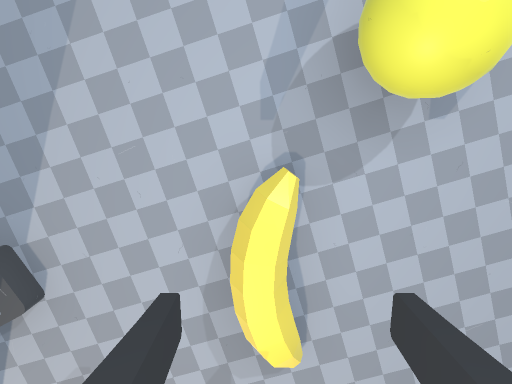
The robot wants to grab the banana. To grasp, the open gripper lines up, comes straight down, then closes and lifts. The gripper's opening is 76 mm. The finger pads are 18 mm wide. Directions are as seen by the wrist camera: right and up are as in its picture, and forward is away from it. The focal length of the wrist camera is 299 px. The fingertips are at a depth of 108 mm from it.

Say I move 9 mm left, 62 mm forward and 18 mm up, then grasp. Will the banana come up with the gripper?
Yes.

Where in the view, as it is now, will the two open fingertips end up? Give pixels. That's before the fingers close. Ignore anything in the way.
[193, 237] and [326, 236]

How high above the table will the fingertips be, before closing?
11 mm

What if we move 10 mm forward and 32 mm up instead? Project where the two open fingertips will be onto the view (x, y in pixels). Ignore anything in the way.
[187, 221] and [380, 221]

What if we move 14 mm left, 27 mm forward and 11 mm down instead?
[166, 313] and [334, 313]

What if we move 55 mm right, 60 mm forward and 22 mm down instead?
[305, 309] and [441, 309]

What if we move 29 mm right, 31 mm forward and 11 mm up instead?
[260, 263] and [424, 263]
